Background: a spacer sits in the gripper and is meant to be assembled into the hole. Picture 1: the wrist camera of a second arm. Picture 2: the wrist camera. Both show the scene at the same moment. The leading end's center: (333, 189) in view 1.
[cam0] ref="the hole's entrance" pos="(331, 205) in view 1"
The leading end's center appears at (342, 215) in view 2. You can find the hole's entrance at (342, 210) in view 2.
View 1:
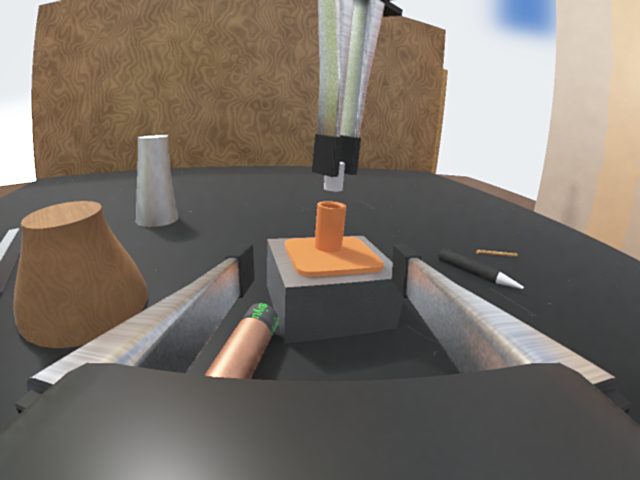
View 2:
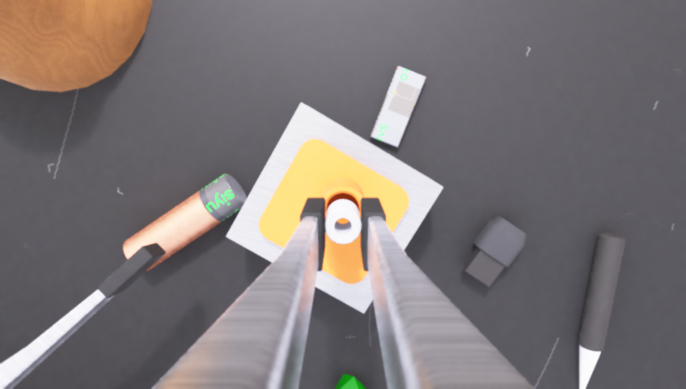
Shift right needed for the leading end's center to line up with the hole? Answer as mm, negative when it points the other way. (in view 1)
+0.1
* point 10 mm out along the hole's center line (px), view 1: (333, 190)
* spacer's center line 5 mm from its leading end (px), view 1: (333, 182)
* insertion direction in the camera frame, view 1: [-0.07, 0.93, 0.36]
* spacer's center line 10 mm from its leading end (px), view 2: (342, 221)
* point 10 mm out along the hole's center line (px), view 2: (342, 215)
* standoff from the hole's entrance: 11.2 mm
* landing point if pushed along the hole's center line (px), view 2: (342, 209)
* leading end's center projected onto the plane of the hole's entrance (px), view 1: (331, 205)
